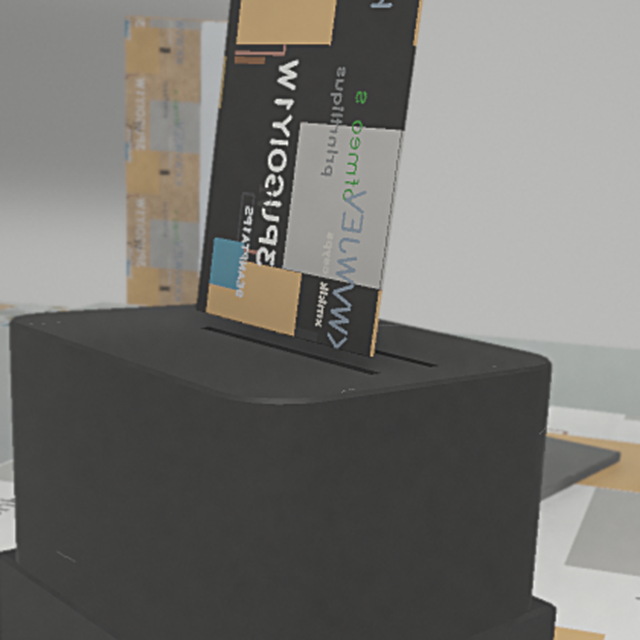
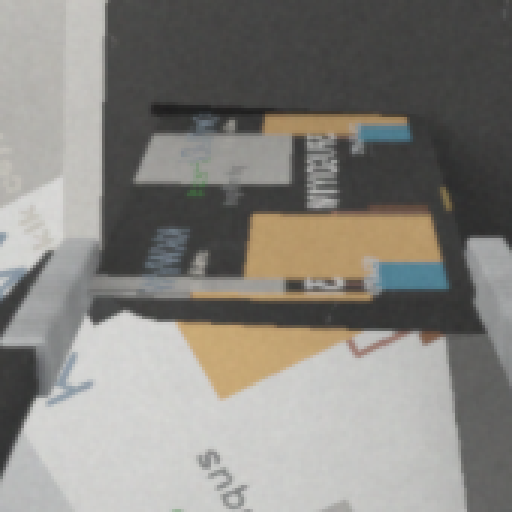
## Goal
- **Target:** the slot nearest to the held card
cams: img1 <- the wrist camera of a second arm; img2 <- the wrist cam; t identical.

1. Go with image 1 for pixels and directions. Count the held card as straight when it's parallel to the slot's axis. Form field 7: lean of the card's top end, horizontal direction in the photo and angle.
Right, 5°
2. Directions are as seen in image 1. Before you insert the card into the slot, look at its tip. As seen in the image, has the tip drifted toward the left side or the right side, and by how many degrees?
The left side, 5 degrees
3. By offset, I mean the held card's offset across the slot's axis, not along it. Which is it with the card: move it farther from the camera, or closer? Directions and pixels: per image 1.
Move it closer to the camera, 1 mm.
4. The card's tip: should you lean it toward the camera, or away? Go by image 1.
away
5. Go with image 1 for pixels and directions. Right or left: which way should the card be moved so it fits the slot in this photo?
right
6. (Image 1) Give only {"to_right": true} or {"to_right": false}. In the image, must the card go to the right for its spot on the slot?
{"to_right": true}
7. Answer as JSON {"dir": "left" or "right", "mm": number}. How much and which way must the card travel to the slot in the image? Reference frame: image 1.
{"dir": "right", "mm": 1}
